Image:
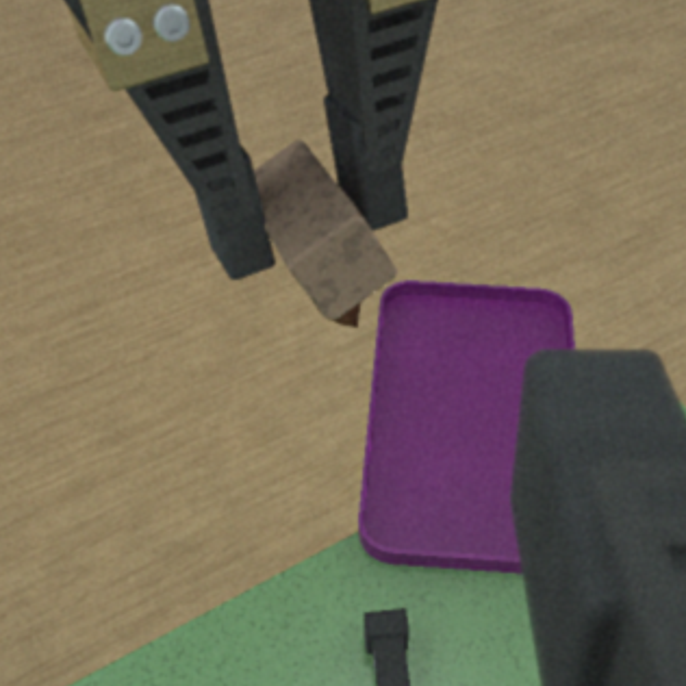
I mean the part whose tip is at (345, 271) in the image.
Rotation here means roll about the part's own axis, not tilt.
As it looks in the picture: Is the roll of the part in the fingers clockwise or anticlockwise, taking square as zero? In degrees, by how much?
anticlockwise, 20°

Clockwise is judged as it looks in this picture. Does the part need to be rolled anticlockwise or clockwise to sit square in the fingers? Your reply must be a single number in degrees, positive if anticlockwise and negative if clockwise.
-20

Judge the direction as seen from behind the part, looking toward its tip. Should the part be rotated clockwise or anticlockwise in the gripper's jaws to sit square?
anticlockwise
